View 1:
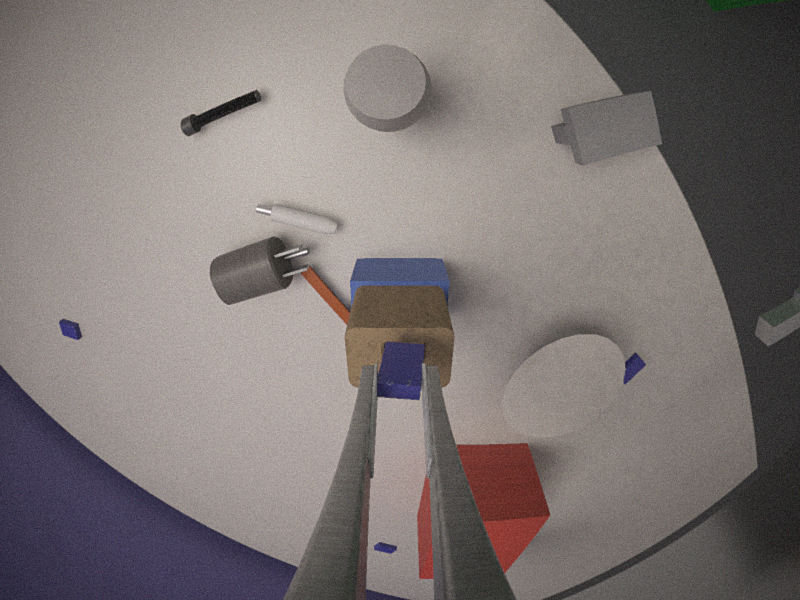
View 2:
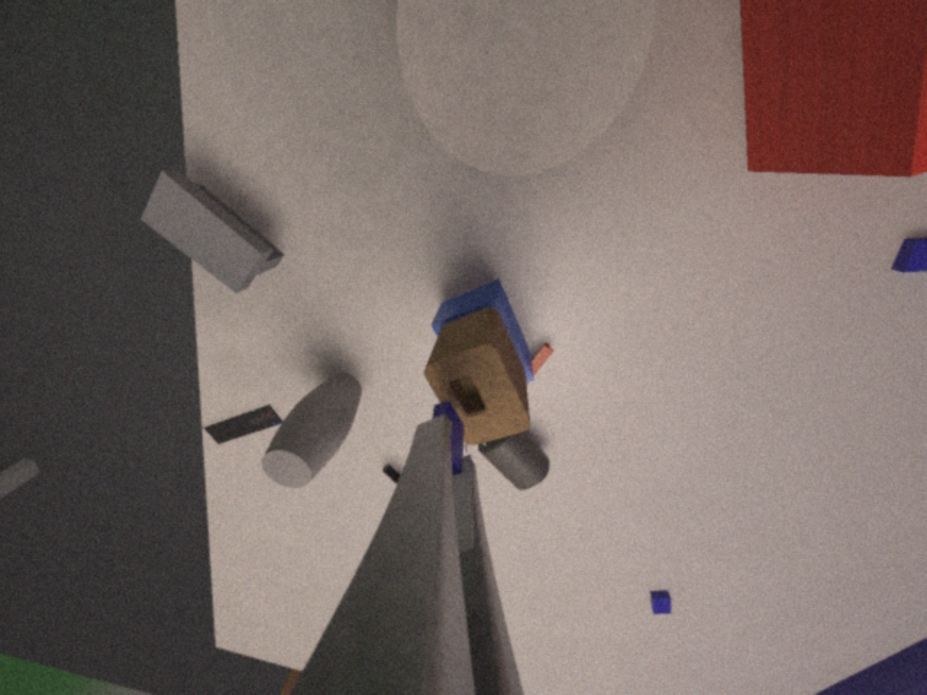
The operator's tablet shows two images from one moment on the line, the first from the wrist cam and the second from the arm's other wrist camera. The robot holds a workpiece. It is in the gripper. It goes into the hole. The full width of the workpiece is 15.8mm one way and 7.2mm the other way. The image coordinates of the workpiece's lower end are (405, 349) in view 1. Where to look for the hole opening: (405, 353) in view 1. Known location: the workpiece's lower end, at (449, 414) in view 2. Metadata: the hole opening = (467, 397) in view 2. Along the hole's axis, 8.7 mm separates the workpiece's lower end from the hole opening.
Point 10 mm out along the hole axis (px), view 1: (405, 366)
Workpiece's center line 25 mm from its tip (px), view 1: (398, 391)
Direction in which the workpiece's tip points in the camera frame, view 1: [0.11, -0.48, 0.87]
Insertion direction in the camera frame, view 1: [0.00, -0.46, 0.89]
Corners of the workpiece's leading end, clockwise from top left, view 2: (433, 404), (448, 399), (464, 424), (450, 429)
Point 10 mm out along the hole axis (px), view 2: (465, 411)
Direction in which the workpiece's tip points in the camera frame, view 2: [0.03, -0.53, 0.85]
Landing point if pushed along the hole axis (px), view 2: (452, 402)
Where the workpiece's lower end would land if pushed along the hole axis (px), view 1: (404, 338)

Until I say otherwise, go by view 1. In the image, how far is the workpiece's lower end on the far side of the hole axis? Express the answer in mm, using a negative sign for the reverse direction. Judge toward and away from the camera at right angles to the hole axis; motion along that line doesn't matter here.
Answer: -7.9

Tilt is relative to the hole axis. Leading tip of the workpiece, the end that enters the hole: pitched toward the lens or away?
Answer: Toward the lens

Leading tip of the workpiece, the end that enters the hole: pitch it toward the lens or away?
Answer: Away

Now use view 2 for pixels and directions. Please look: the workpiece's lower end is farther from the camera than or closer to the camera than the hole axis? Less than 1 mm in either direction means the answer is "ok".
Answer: Farther

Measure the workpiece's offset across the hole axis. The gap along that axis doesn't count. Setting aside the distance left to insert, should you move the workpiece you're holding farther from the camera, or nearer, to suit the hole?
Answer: Nearer
